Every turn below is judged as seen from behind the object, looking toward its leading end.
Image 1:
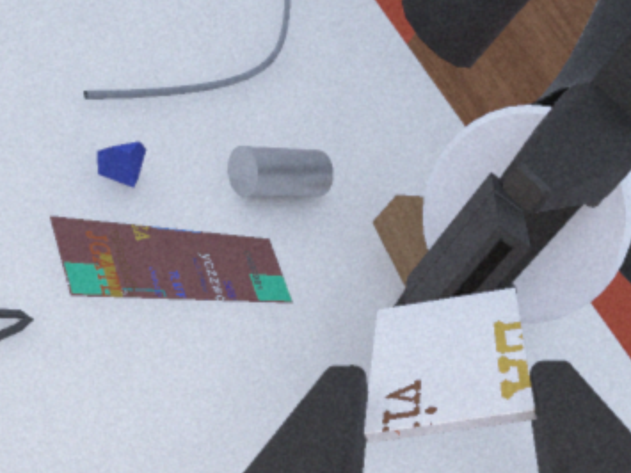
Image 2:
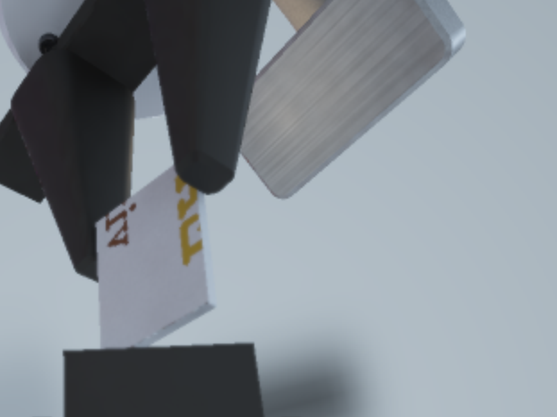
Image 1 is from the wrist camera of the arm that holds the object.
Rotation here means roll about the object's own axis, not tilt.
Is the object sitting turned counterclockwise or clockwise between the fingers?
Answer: counterclockwise
